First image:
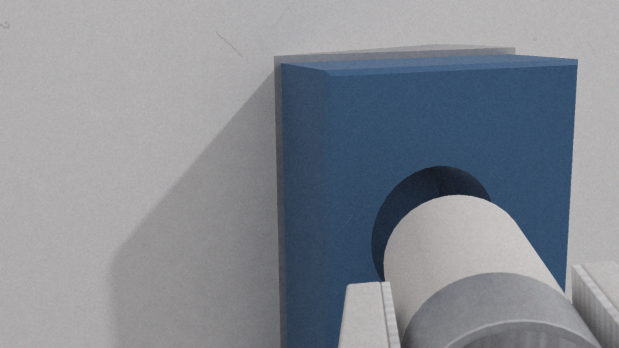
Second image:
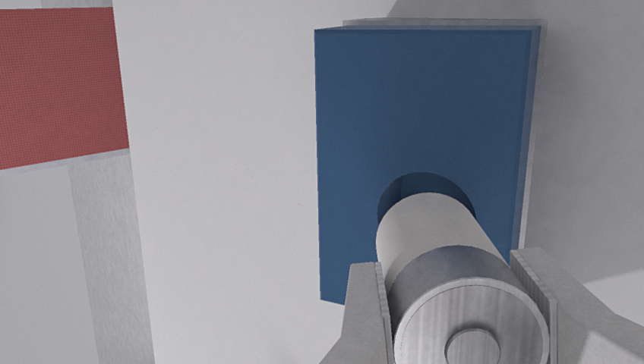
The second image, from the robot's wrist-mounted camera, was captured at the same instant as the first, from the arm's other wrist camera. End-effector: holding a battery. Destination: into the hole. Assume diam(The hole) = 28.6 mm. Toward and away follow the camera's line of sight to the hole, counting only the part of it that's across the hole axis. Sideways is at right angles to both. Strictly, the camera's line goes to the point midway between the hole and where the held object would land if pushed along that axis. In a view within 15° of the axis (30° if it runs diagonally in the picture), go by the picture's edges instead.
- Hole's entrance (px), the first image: (435, 235)
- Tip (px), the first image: (455, 262)
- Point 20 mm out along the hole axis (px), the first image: (493, 265)
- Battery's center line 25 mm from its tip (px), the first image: (479, 325)
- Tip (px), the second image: (427, 241)
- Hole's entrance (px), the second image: (425, 220)
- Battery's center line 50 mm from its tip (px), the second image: (471, 349)
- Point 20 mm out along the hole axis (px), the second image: (403, 248)
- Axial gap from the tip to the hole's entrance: 14.6 mm
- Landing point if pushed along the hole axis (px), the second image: (441, 221)
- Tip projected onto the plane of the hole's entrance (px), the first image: (415, 241)
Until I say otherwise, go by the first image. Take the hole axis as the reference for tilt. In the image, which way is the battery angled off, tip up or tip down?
Tip up
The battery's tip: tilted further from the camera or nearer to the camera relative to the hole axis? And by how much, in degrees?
Further, 19°
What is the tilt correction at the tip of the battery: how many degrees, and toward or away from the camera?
19° toward the camera
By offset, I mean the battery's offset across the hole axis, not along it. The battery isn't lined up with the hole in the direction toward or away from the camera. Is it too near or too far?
Too near
